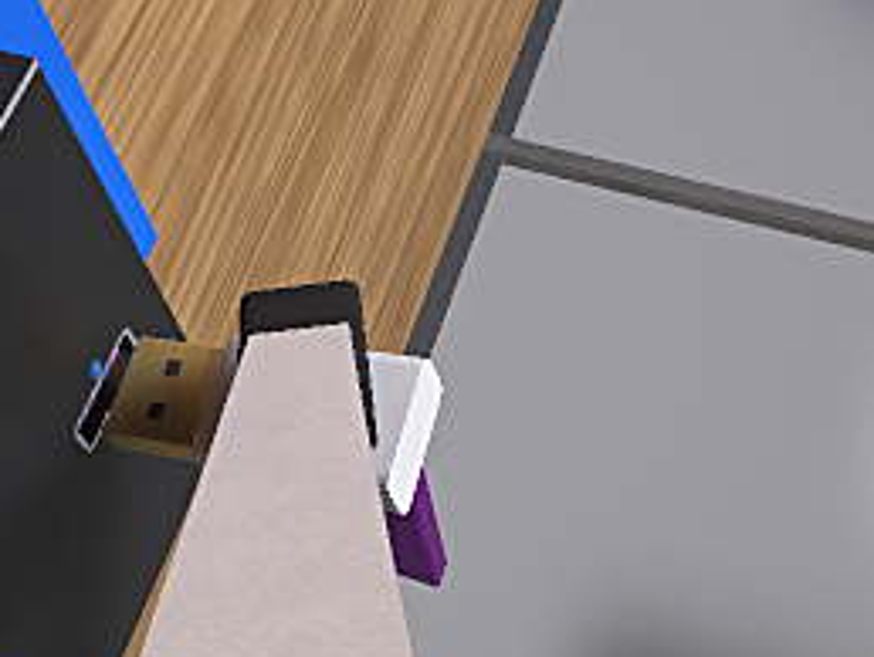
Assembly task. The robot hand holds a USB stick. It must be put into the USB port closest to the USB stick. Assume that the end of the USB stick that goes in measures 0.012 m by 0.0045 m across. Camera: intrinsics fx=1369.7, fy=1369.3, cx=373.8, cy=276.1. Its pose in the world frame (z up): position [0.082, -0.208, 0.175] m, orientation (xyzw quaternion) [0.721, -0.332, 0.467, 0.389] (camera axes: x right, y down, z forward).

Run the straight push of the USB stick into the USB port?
No. Swing the USB stick's tail end 7° toward the bottom of the picture and 8° further from the camera, pivoting on its tip. Move the USB stick 3 mm further from the camera. Then push it straight in.

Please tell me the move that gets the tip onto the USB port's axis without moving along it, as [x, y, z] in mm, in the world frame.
[0.4, -2.8, 0.0]

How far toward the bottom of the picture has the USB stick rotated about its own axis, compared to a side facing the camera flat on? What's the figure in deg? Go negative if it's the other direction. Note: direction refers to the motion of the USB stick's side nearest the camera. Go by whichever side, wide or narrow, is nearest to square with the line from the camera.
-23

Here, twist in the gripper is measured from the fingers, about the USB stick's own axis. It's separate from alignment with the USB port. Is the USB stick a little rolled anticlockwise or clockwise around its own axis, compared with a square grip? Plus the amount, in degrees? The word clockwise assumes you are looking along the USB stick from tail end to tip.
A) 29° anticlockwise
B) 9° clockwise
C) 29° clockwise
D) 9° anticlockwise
A

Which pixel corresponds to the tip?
(128, 391)

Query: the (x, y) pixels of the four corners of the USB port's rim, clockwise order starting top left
(124, 331), (137, 351), (90, 447), (76, 430)

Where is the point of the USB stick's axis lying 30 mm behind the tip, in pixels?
(377, 430)

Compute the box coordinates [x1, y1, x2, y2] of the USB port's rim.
[76, 331, 137, 447]

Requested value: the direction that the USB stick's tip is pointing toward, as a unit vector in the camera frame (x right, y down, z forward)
[-0.92, -0.10, 0.38]

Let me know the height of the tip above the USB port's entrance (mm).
4 mm

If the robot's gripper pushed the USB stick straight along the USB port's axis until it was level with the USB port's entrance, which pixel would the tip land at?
(99, 382)

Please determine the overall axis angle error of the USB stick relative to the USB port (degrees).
11°
